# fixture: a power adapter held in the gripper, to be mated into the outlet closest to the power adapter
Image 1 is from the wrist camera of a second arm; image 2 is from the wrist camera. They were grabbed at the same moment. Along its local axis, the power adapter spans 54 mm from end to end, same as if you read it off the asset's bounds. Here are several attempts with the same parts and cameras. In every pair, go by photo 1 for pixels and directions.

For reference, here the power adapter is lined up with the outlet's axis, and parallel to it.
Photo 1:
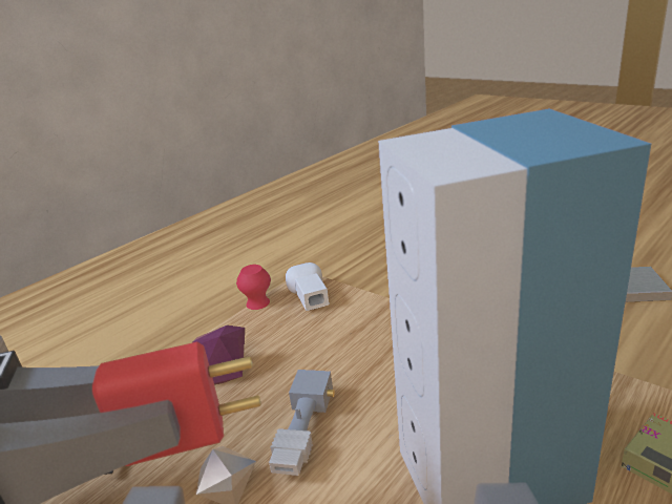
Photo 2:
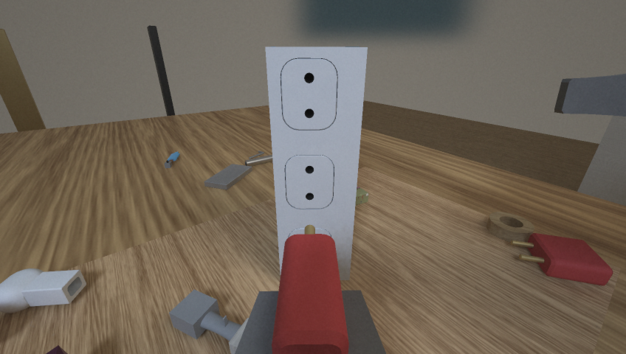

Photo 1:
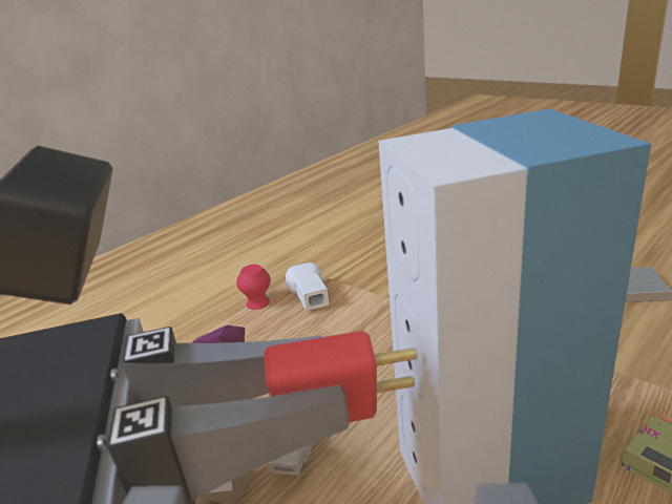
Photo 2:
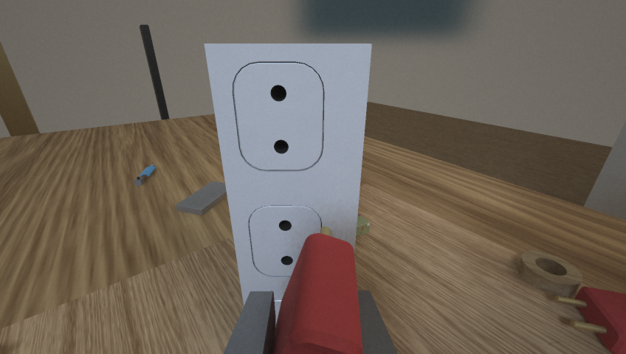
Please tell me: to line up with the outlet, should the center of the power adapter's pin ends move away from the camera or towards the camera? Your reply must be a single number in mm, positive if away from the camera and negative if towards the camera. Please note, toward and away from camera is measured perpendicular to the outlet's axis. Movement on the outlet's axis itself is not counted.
+10.9
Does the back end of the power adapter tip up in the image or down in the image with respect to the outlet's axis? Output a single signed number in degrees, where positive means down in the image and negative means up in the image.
-4
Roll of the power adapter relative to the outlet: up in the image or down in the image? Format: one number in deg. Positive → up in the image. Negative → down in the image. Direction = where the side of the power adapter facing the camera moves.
-18
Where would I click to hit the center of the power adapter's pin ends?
(414, 367)
